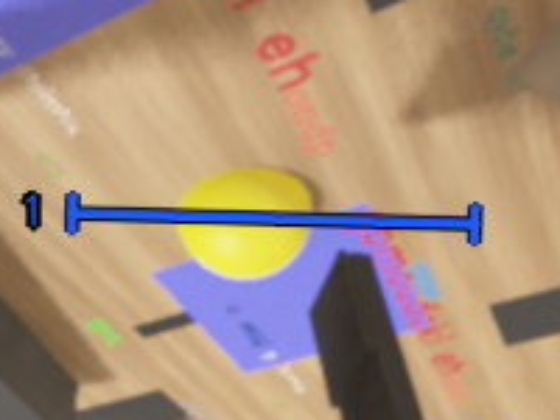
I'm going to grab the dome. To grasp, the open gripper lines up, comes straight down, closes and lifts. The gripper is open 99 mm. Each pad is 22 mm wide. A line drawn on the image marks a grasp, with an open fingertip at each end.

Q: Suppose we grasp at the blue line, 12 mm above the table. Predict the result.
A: It slips out of the fingers as they lift.
